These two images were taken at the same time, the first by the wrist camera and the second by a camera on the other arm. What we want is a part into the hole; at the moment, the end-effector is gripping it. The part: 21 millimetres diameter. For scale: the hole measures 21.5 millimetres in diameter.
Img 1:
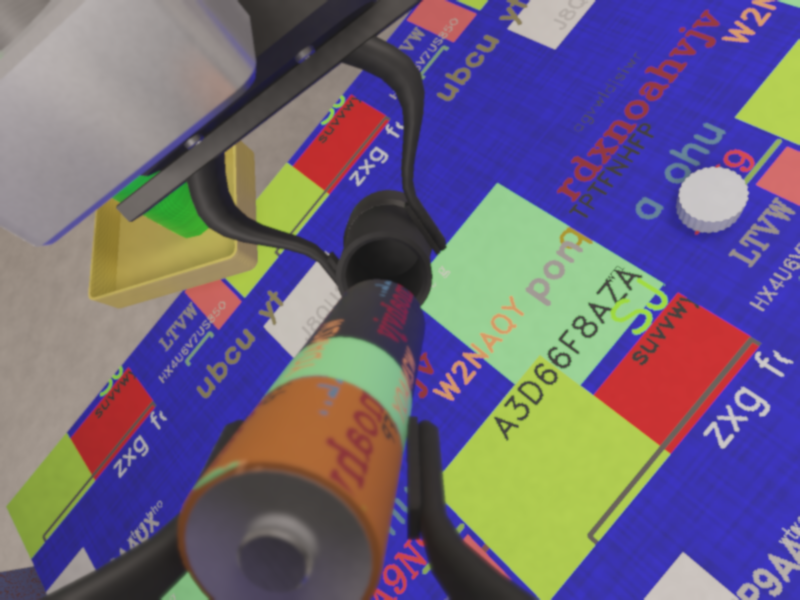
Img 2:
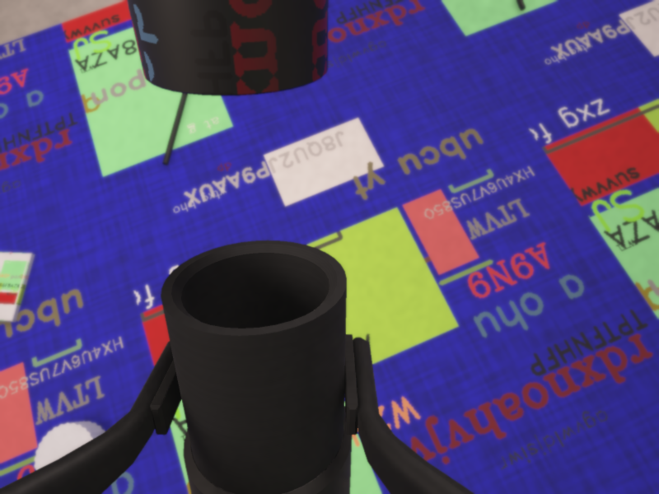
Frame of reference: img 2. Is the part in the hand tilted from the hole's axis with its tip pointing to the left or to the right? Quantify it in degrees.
Right, 1 deg

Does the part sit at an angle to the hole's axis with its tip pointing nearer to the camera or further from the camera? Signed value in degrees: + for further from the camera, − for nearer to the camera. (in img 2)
9

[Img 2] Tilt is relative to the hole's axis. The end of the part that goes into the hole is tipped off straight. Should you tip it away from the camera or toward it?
toward

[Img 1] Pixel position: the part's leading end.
[379, 324]

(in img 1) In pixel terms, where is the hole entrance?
[384, 278]

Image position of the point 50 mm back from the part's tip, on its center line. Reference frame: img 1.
[325, 444]

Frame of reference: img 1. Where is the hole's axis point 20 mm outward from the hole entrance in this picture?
[381, 308]

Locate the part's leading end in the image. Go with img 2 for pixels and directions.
[239, 71]

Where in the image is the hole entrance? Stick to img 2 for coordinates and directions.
[256, 279]

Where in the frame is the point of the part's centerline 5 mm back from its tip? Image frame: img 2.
[234, 24]

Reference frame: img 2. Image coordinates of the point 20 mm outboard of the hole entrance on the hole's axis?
[244, 143]

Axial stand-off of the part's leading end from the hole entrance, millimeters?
28 mm

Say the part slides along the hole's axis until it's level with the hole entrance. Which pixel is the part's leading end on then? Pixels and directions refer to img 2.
[256, 279]

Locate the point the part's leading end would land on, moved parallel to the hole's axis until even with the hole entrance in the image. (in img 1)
[383, 278]

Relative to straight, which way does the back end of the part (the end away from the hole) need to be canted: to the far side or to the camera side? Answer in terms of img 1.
Far side

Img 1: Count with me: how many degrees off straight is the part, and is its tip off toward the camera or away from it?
7 degrees, away from the camera.
